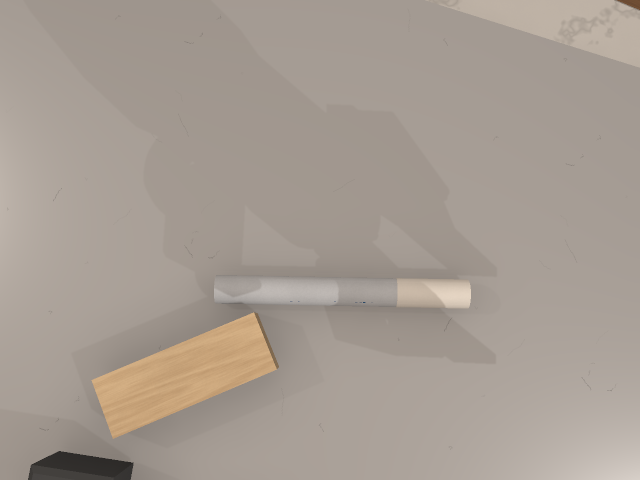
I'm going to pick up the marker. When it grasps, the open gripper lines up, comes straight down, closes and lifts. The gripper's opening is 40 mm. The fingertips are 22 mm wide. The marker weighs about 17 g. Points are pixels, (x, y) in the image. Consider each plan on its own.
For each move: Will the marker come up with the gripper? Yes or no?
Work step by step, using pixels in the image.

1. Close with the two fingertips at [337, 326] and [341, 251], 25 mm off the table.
Way in: clear.
Between the pads: nothing. They close 9 mm short of it.
Answer: No

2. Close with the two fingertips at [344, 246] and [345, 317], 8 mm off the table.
Way in: clear.
The fingers overlap it by 8 mm from their tips.
Width at the pads: 16 mm
Once gripped, the pads press on it head-on.
Weight: about 17 g
Center of mass: [342, 291], 1 mm horizontally from the middle of where it's gripped
The pads can hold that.
Answer: Yes

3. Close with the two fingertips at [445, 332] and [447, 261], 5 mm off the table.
Way in: clear.
The fingers overlap it by 11 mm from their tips.
Width at the pads: 15 mm
Once gripped, the pads press on it head-on.
Weight: about 17 g
Center of mass: [342, 291], 59 mm horizontally from the middle of where it's gripped
The pads can hold that.
Answer: Yes

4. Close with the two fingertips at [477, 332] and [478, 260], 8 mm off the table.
Way in: clear.
The fingers overlap it by 8 mm from their tips.
Width at the pads: 15 mm
Once gripped, the pads press on it head-on.
Weight: about 17 g
Center of mass: [342, 291], 68 mm horizontally from the middle of where it's gripped
The pads can hold that.
Answer: Yes

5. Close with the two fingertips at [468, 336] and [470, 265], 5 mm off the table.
Way in: clear.
The fingers overlap it by 11 mm from their tips.
Width at the pads: 15 mm
Once gripped, the pads press on it head-on.
Weight: about 17 g
Center of mass: [342, 291], 66 mm horizontally from the middle of where it's gripped
The pads can hold that.
Answer: Yes
